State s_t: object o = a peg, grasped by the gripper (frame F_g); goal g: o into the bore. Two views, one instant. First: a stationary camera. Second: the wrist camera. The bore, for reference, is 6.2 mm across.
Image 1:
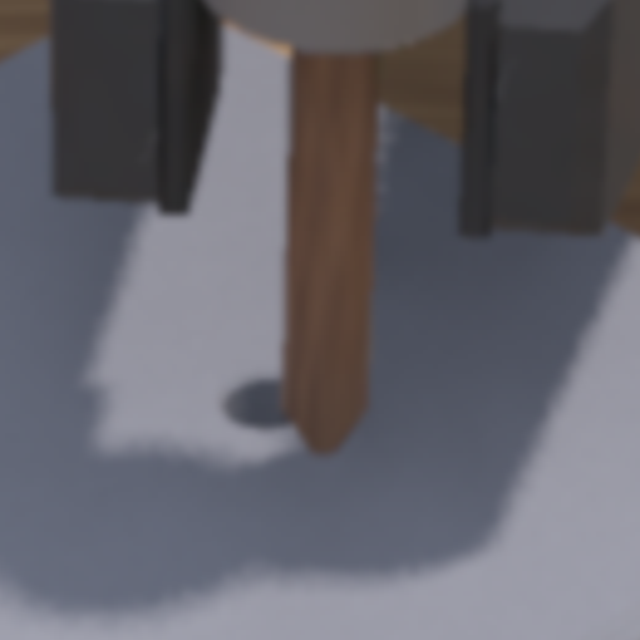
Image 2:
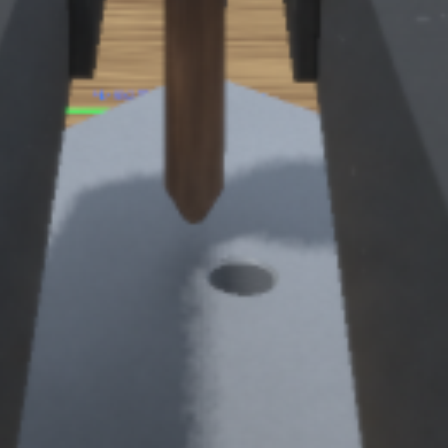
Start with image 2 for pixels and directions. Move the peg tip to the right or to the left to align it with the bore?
Right
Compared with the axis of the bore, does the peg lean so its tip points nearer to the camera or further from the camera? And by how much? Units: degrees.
1° further
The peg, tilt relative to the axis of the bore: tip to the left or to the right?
Right
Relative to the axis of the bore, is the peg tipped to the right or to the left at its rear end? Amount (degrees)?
2° left
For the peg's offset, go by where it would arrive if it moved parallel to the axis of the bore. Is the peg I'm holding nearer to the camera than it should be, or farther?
It's farther than it should be.
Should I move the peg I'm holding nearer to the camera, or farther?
I should move it nearer.
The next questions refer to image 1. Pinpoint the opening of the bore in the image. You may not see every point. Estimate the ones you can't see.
(268, 400)
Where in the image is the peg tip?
(323, 446)
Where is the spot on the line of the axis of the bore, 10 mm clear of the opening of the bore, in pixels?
(264, 278)
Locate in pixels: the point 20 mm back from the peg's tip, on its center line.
(330, 195)
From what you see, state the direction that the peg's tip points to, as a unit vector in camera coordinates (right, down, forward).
[-0.08, 0.85, 0.52]
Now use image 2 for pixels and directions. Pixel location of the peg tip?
(194, 218)
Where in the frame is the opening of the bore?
(242, 275)
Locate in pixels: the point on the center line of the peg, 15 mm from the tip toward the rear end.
(194, 78)
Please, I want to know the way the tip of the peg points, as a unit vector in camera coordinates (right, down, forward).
[-0.01, 0.96, 0.29]
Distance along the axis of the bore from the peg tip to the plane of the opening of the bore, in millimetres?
1.7 mm
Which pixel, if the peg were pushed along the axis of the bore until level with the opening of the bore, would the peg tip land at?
(193, 233)
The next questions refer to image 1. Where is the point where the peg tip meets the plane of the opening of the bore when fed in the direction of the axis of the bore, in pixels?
(323, 468)
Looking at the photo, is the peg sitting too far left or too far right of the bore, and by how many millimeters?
Too far right, 3.6 mm
